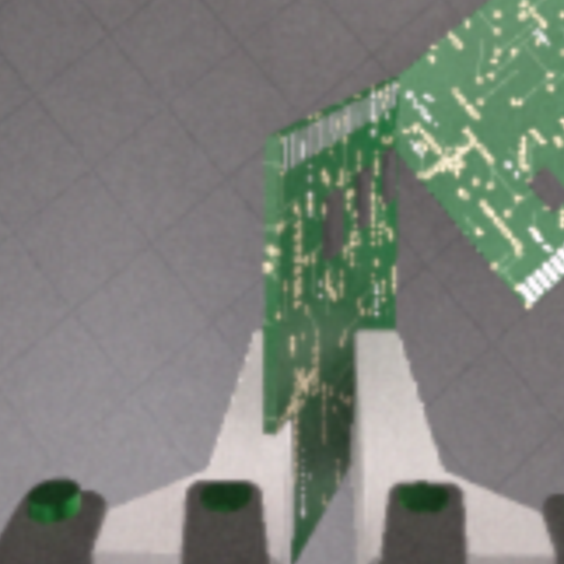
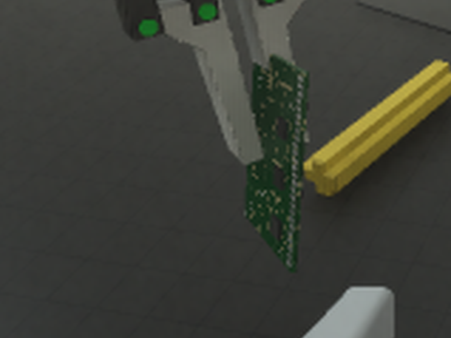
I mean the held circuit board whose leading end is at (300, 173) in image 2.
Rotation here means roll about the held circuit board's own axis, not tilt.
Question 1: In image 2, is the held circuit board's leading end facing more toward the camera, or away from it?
toward
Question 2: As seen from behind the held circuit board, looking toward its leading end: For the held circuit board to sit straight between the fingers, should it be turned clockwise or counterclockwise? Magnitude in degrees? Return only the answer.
clockwise, 17°
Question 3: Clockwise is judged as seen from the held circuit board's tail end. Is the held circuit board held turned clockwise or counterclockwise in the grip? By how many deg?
counterclockwise, 17°
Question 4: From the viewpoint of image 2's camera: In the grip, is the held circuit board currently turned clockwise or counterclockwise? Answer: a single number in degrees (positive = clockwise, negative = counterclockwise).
17
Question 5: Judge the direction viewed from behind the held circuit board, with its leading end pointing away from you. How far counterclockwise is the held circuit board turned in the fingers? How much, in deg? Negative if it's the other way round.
17
